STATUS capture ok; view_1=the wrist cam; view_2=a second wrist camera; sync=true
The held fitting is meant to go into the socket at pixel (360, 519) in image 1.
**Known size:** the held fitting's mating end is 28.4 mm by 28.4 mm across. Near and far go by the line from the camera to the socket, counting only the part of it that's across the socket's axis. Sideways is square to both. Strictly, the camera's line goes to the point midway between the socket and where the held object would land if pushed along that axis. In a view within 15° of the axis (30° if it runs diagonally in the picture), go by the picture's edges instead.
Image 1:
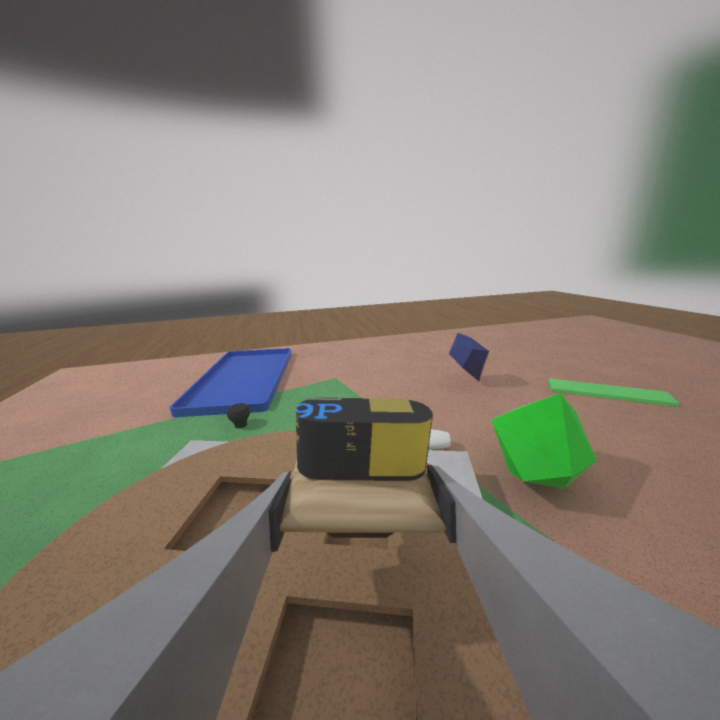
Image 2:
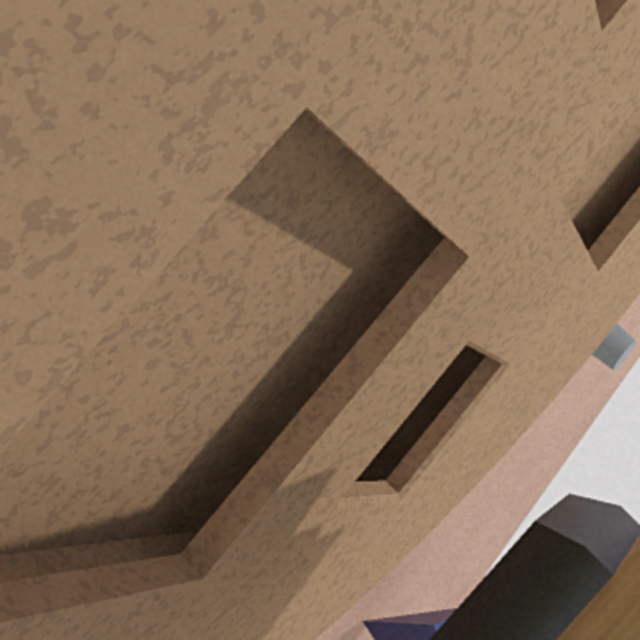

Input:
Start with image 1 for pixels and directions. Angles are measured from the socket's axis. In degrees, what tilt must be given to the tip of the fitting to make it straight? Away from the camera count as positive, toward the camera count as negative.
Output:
+2°
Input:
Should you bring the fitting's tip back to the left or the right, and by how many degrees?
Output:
The right, 5°
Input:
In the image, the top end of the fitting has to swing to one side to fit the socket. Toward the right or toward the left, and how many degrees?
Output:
Toward the left, 5°
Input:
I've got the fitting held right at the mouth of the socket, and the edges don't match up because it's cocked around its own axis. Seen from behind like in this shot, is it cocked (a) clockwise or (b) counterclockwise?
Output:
b
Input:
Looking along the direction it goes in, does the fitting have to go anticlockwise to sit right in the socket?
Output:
No
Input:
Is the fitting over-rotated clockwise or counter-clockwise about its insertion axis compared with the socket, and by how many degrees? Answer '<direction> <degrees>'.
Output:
counter-clockwise 9
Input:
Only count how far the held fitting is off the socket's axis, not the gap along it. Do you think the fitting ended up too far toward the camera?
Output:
Yes
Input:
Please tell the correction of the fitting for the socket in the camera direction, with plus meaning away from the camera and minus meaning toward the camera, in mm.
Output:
+24.5 mm
